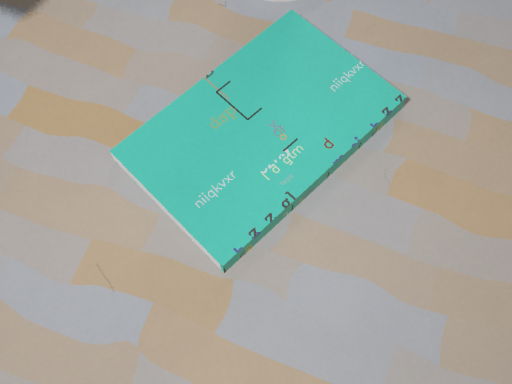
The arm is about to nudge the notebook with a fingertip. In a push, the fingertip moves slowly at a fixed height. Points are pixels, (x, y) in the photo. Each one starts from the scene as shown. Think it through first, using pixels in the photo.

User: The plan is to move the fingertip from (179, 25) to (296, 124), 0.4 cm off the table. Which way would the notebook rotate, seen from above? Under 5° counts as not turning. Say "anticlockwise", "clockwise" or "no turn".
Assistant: Center of mass: (261, 128)
Looking along the push, its line passes 1.8 cm left of the center of mass.
Pushing on the left turns it clockwise.
Answer: clockwise

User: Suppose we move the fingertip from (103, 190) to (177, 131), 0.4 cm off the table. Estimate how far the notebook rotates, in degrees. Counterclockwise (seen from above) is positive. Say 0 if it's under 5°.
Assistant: Center of mass: (261, 128)
Looking along the push, its line passes 3.6 cm left of the center of mass.
Pushing on the left turns it clockwise.
Answer: -11

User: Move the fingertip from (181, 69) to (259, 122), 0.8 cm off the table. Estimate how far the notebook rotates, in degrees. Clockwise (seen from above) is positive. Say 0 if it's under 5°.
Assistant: Center of mass: (261, 128)
Looking along the push, its line passes 0.2 cm left of the center of mass.
That leaves almost no lever to turn it.
Answer: 0
